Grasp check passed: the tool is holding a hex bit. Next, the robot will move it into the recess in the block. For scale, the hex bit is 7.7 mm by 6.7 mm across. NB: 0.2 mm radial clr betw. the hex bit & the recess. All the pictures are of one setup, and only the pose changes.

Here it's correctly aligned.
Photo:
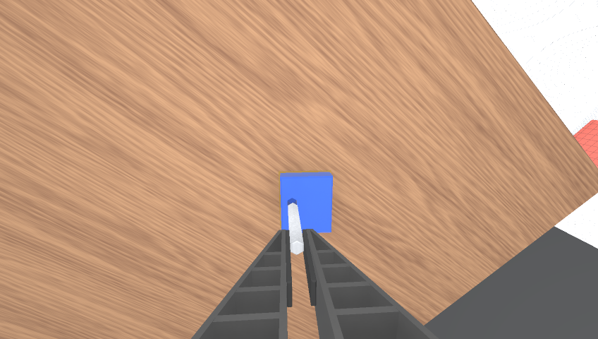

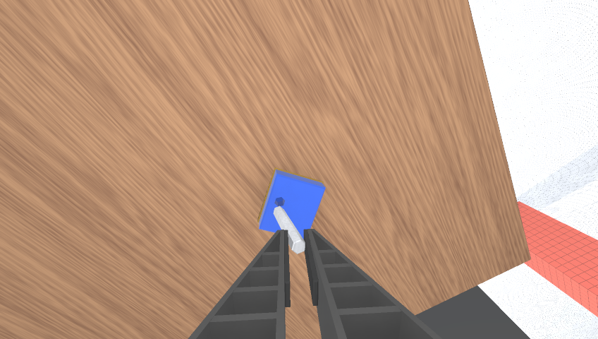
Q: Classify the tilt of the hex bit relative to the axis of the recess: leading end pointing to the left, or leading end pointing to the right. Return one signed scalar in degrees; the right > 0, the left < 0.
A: -9

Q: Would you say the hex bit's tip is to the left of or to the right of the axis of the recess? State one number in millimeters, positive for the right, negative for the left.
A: -1.9

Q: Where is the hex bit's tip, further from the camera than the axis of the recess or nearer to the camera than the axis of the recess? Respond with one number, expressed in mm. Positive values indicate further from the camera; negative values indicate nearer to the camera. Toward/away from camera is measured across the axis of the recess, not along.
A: 2.2

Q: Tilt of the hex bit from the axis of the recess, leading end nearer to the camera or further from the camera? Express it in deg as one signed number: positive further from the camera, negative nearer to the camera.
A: 3
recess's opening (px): (279, 201)
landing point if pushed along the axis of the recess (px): (277, 205)
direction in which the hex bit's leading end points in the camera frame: [-0.27, -0.18, 0.95]

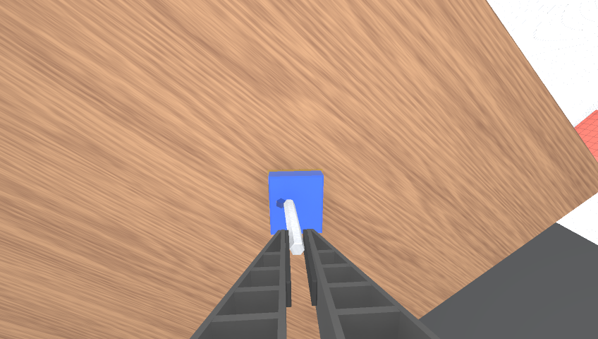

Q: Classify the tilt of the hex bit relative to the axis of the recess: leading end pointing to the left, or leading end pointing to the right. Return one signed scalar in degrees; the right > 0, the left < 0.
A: -3

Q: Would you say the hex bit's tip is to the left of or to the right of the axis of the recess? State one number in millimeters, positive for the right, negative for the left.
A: 5.5

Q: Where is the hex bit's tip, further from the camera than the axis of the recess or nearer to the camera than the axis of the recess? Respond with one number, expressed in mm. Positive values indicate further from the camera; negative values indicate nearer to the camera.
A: -1.2

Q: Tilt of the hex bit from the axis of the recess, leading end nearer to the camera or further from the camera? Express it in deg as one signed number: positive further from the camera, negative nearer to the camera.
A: -1
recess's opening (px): (281, 203)
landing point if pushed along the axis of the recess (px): (288, 201)
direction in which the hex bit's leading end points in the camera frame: [-0.11, -0.30, 0.95]

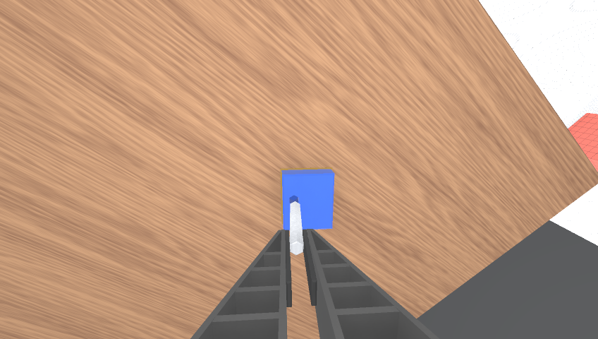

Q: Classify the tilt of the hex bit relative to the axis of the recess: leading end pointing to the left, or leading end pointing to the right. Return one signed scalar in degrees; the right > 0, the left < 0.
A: 3

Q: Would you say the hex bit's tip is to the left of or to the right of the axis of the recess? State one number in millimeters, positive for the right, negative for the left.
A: 0.0

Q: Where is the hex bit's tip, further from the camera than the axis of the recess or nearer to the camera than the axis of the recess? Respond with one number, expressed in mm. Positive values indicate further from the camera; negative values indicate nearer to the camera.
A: 0.0

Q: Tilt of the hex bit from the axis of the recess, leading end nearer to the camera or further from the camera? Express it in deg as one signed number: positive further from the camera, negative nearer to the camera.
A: 1
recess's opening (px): (294, 200)
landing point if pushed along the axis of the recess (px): (294, 200)
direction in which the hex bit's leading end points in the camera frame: [-0.02, -0.26, 0.97]

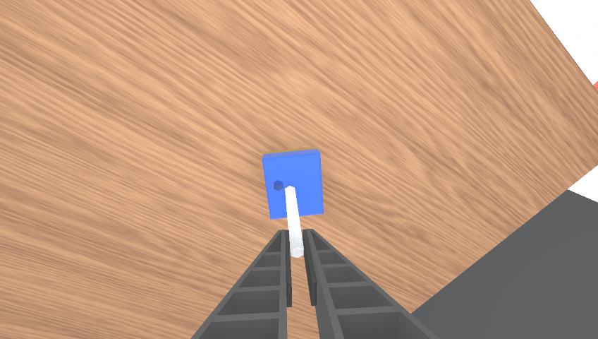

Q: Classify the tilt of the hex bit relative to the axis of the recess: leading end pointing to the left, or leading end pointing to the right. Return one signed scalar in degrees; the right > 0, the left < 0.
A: -2

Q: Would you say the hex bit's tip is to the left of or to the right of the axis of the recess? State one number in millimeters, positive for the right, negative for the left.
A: 8.0

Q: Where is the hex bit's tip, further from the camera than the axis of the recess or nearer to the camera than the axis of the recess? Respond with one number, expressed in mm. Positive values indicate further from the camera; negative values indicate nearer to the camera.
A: 2.5

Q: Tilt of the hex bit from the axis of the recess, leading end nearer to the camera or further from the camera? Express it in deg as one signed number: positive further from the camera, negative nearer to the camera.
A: -15
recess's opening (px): (278, 185)
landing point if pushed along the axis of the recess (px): (289, 188)
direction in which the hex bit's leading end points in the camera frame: [-0.09, -0.54, 0.84]

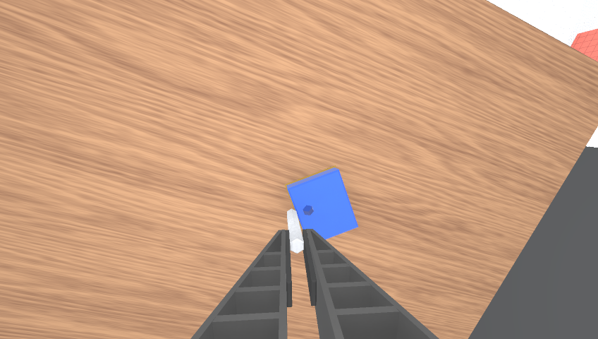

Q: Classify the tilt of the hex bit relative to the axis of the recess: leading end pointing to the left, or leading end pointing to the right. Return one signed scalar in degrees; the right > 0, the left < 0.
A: 0

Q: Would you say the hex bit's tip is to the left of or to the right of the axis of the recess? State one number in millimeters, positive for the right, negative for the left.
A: -12.0

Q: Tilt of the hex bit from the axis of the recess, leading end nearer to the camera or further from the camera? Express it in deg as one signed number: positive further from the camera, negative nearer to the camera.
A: 0
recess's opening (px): (308, 210)
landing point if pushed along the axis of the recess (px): (291, 213)
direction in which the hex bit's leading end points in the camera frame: [-0.07, -0.13, 0.99]

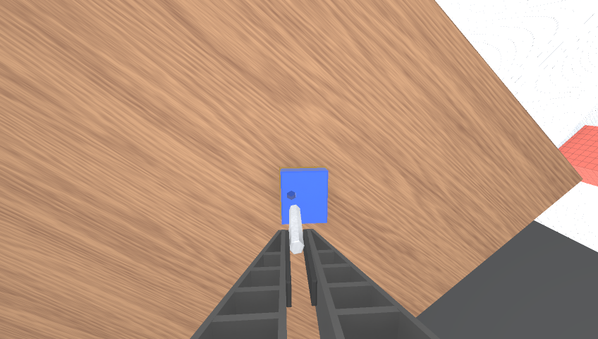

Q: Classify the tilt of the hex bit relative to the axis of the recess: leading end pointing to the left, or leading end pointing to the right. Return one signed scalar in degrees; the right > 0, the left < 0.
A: 2

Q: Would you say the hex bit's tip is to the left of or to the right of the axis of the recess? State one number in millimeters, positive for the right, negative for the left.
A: 1.0

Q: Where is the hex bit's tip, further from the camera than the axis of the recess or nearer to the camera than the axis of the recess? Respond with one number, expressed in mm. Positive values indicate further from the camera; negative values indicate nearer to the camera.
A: 2.1
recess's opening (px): (291, 195)
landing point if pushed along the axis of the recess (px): (292, 197)
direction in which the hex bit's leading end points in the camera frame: [-0.03, -0.21, 0.98]

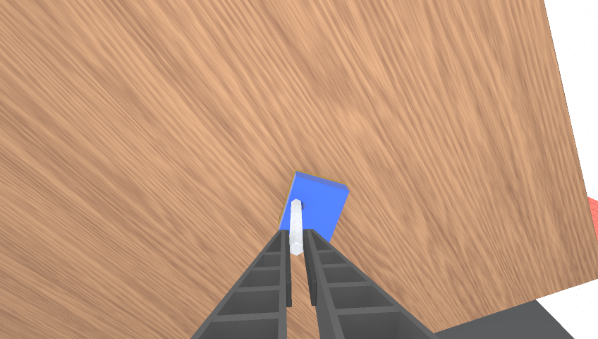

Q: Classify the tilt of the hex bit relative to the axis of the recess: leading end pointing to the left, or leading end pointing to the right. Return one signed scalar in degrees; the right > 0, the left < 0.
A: 0

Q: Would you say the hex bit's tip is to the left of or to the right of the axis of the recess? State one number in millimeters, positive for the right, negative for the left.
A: -2.3

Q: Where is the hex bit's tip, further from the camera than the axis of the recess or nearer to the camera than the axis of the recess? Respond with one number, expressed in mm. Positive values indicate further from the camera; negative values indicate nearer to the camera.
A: -1.7

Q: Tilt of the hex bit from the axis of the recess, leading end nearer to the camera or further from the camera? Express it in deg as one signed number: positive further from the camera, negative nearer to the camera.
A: 0
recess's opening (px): (299, 205)
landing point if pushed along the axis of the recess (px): (296, 203)
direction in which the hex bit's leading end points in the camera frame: [0.00, -0.30, 0.95]
